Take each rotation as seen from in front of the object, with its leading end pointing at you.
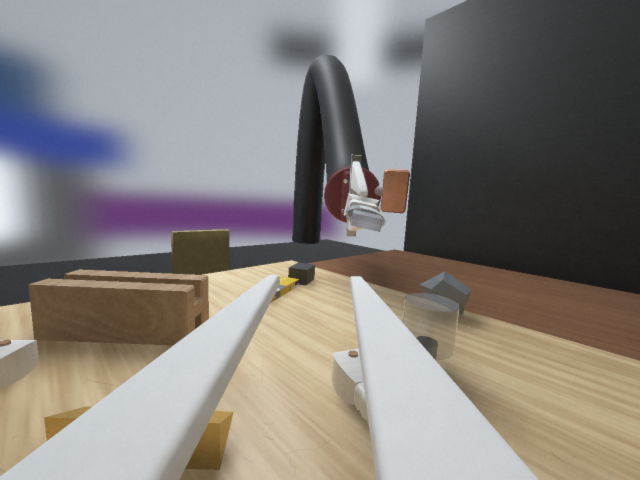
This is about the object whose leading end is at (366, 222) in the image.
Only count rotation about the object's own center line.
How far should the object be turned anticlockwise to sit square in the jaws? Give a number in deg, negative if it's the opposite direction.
10
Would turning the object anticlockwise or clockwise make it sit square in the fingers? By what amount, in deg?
anticlockwise, 10°
